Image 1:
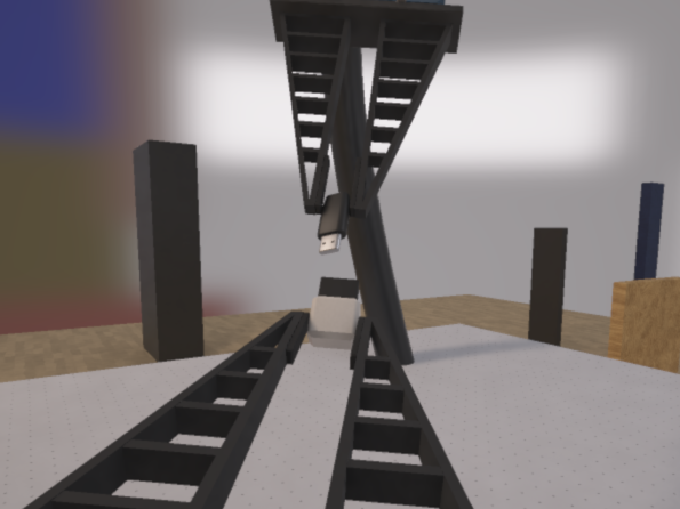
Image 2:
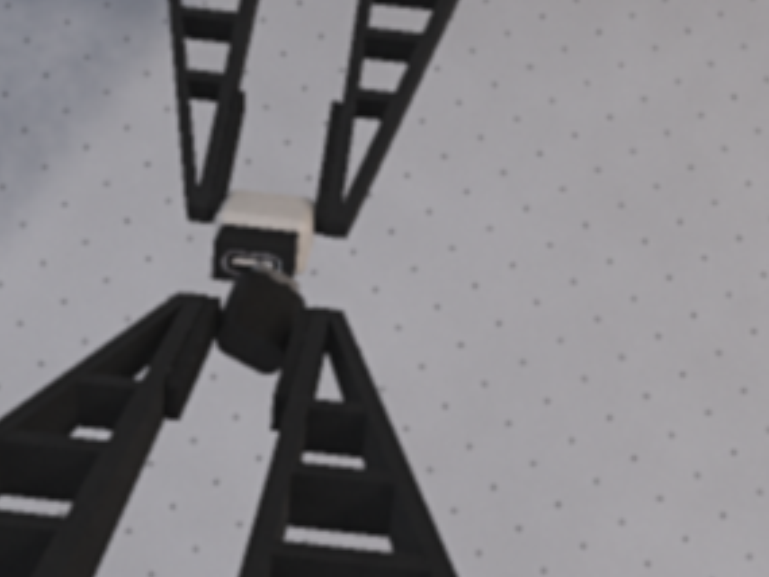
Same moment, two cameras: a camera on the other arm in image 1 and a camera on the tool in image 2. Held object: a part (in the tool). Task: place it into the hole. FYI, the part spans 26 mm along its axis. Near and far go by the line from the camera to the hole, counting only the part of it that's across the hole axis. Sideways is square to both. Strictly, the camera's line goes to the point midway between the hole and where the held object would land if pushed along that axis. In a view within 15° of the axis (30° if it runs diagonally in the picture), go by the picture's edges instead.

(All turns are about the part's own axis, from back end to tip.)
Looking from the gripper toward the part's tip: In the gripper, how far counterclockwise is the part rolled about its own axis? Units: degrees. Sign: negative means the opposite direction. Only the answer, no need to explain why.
-25
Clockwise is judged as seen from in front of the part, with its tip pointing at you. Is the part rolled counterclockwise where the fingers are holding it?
yes
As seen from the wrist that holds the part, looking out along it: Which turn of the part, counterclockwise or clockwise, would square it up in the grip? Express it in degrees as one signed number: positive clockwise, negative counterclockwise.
-25
